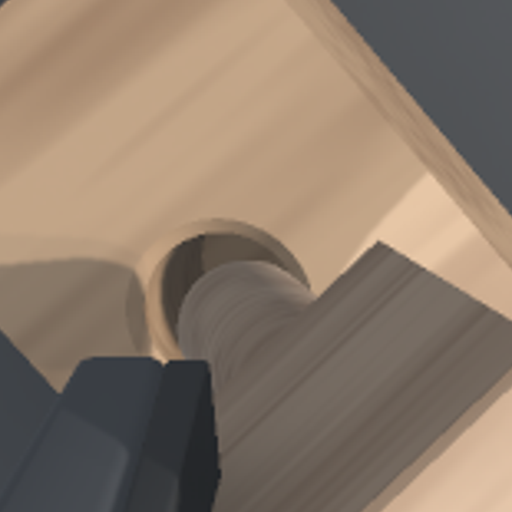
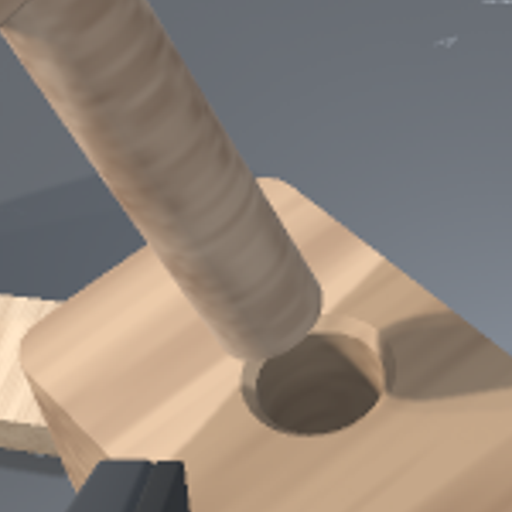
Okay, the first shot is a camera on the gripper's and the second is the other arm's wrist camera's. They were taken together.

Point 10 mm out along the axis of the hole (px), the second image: (305, 312)
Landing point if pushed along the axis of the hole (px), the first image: (261, 310)
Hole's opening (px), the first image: (220, 312)
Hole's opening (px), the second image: (318, 373)
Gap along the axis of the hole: 10.4 mm
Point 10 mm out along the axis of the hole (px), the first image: (204, 330)
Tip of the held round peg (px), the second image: (269, 314)
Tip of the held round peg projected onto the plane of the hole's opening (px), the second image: (284, 377)

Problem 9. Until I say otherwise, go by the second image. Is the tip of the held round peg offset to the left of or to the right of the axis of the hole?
Left
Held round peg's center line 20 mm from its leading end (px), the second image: (184, 184)
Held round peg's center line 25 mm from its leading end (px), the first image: (297, 382)

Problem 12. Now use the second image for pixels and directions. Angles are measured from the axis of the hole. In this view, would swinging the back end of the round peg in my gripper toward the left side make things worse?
Yes
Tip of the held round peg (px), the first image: (247, 329)

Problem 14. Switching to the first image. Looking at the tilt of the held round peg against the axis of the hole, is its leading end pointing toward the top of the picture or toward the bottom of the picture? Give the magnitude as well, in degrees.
1 degree up
